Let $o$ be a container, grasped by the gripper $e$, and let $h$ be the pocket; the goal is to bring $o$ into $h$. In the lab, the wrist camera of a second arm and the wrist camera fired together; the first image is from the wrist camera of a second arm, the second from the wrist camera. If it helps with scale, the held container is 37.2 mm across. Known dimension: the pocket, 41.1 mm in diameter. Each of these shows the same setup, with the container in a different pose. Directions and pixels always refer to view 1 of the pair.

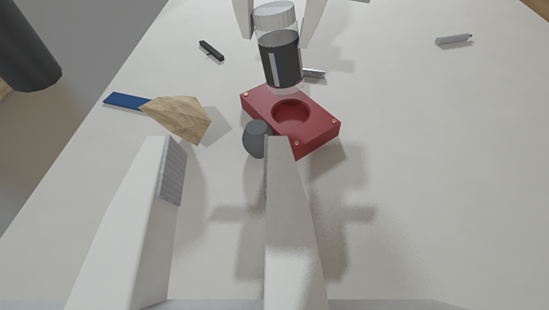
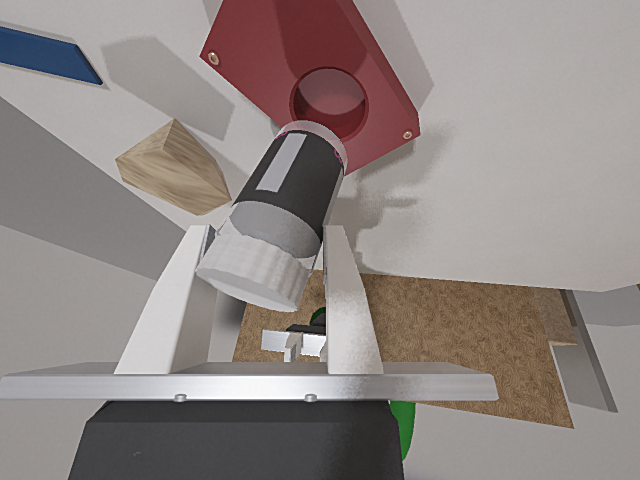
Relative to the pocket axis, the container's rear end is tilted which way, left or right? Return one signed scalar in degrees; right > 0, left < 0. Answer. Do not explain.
-8
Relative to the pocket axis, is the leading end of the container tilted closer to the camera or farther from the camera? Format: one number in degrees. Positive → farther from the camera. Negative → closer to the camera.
-6
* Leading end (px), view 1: (286, 86)
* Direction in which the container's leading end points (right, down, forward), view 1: [0.16, 0.70, 0.69]

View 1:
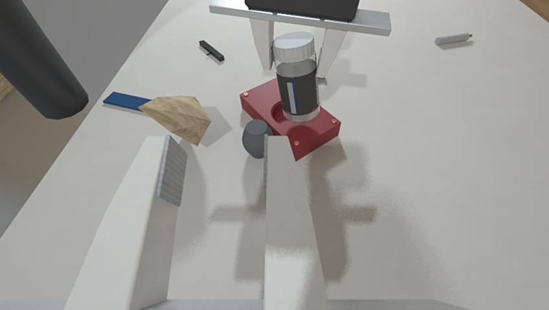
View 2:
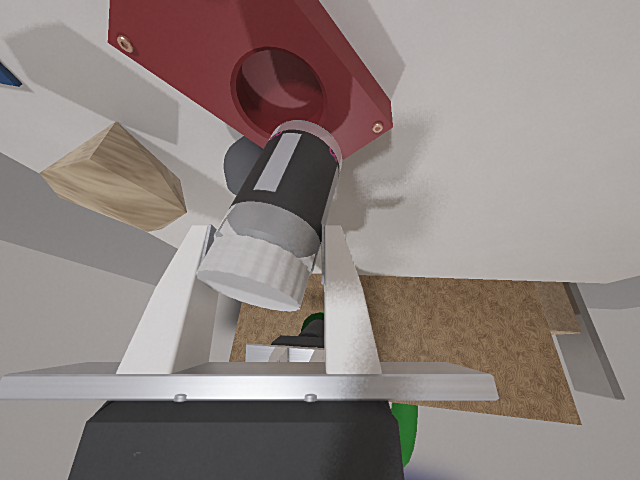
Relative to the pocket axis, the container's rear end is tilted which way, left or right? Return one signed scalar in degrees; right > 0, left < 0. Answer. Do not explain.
-8
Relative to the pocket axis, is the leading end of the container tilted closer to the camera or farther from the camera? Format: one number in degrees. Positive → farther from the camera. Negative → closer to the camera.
-7
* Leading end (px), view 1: (301, 112)
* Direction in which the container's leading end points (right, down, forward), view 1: [0.15, 0.72, 0.68]

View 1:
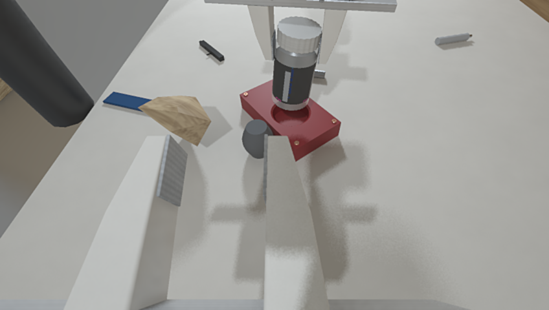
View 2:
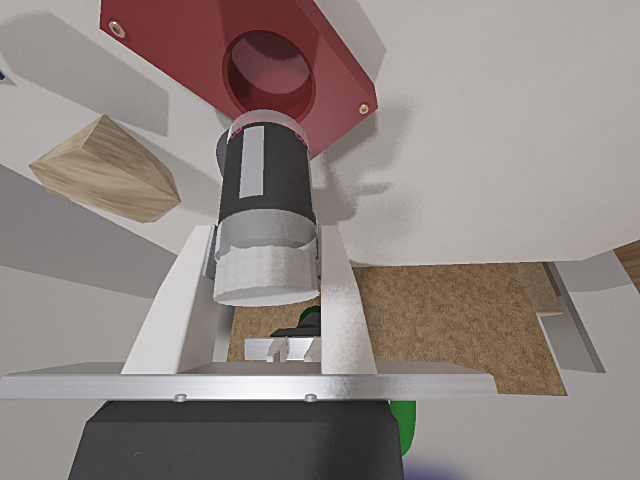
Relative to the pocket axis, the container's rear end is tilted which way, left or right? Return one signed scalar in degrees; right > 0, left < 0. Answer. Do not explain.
+6
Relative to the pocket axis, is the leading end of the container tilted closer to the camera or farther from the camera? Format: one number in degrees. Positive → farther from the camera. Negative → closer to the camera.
+1
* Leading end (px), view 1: (290, 98)
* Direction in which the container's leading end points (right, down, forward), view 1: [-0.08, 0.60, 0.80]

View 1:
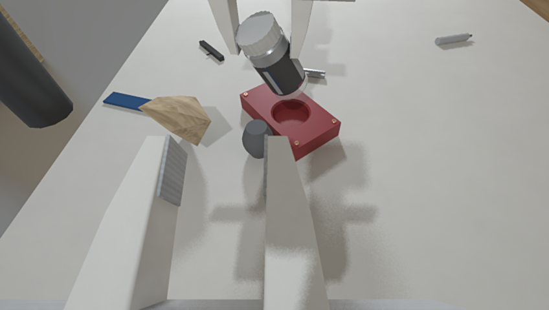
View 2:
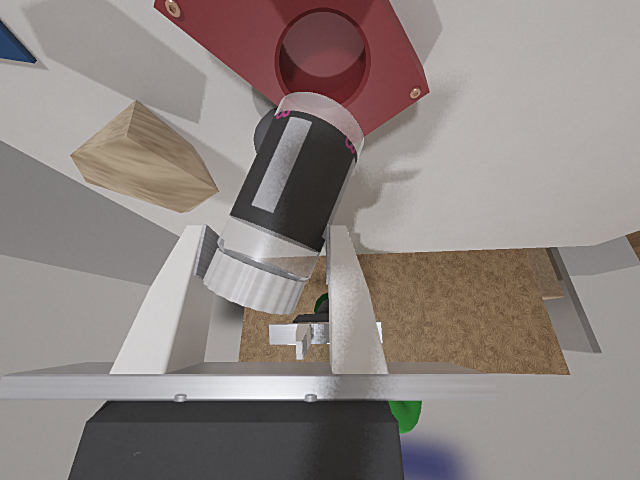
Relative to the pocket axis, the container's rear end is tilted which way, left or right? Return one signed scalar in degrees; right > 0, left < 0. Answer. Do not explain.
-23
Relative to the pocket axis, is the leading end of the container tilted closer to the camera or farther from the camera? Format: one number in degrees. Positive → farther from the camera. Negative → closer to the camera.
+13
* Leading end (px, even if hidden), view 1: (291, 85)
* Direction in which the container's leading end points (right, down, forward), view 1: [0.42, 0.40, 0.81]

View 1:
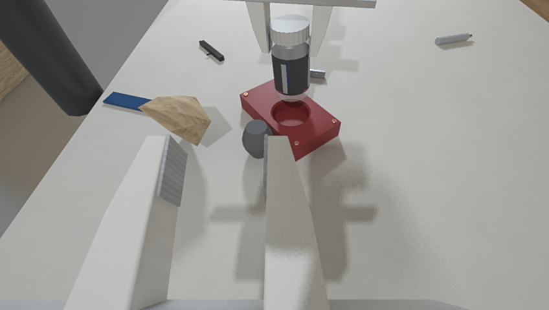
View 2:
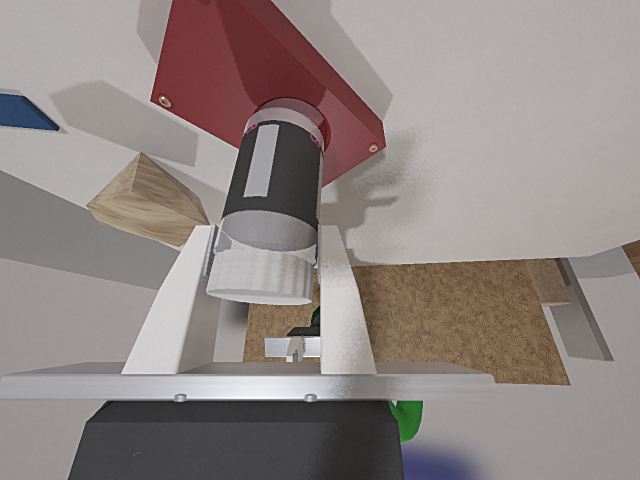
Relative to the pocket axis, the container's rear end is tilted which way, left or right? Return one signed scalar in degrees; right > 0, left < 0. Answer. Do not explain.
-3
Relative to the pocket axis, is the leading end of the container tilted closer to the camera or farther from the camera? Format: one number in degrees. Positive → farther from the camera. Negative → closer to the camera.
-1
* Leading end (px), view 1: (292, 91)
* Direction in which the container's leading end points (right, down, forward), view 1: [0.07, 0.64, 0.77]

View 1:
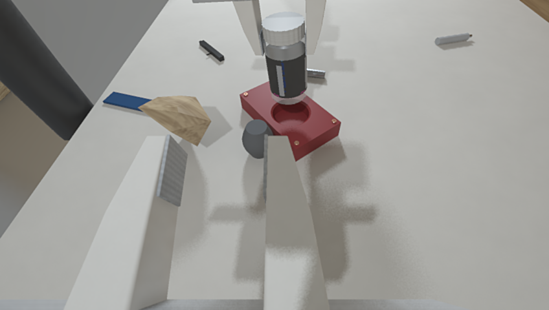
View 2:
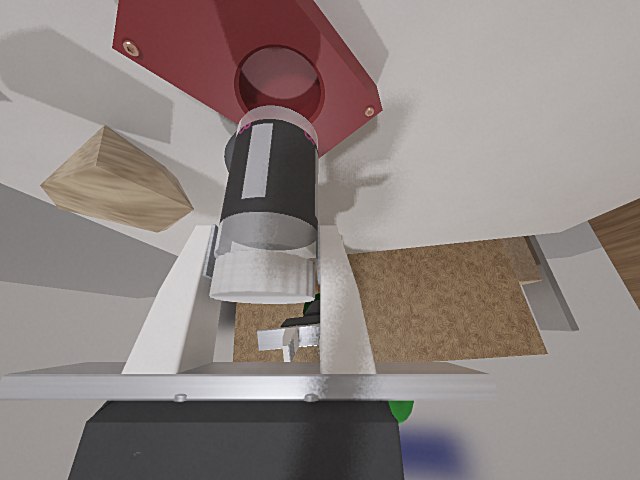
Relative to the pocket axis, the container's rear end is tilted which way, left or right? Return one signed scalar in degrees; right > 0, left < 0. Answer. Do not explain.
-4
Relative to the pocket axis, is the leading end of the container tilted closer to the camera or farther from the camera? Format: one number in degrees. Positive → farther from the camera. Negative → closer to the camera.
-1
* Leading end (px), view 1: (289, 94)
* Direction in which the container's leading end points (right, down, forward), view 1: [0.09, 0.63, 0.77]
